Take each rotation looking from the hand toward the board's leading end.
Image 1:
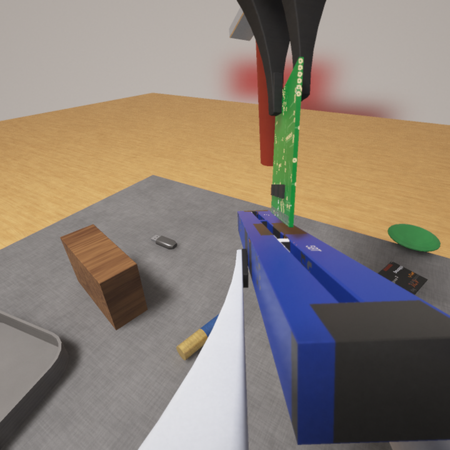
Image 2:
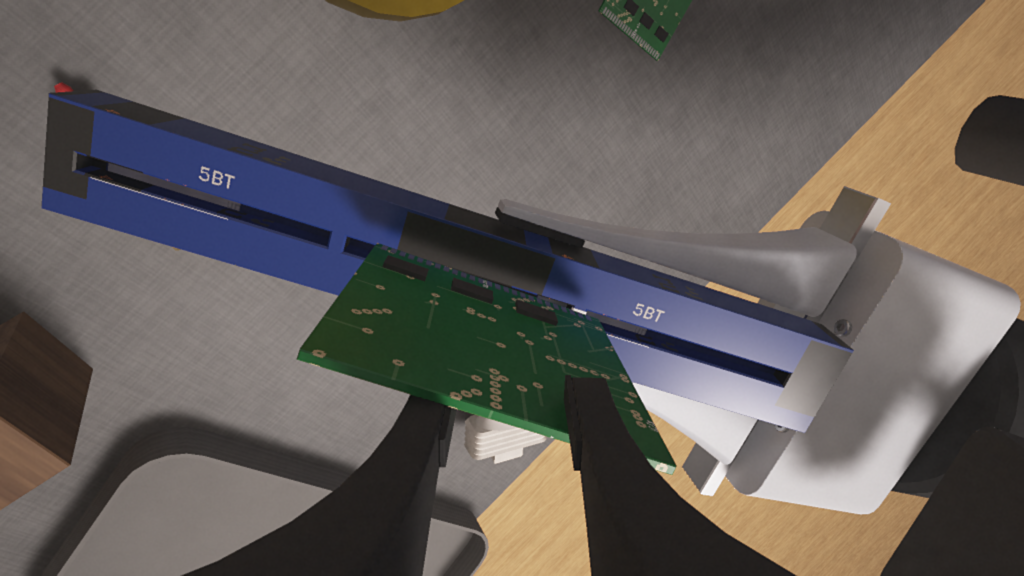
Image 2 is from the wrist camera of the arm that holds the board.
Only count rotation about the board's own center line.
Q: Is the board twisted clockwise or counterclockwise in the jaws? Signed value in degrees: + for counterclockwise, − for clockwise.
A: -19.3
